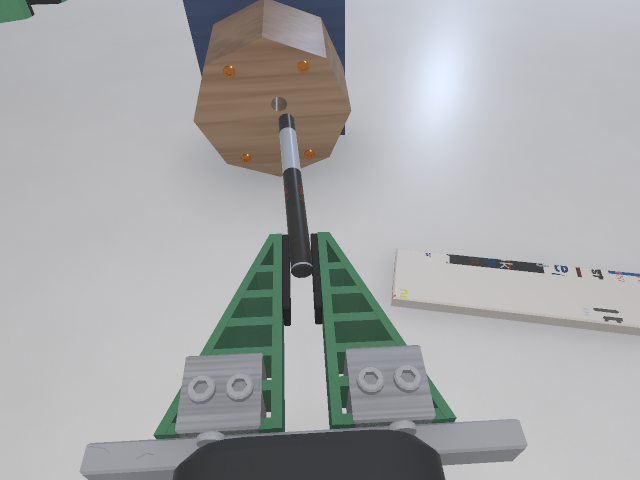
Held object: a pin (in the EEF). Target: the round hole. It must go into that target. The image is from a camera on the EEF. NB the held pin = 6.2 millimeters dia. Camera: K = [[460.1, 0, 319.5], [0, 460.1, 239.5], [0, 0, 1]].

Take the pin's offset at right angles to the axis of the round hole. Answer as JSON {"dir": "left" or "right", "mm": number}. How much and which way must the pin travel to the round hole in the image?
{"dir": "left", "mm": 2.8}
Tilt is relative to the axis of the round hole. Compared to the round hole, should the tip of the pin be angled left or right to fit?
Right.
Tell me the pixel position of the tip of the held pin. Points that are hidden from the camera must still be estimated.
(286, 119)
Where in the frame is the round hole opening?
(279, 104)
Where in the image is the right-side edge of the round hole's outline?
(287, 104)
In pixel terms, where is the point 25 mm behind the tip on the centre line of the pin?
(290, 159)
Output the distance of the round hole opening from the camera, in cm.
19.3 cm
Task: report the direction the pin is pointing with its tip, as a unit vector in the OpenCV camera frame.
[-0.11, -0.73, 0.67]
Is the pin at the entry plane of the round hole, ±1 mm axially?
no
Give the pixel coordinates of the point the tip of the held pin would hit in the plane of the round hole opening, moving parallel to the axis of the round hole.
(286, 104)
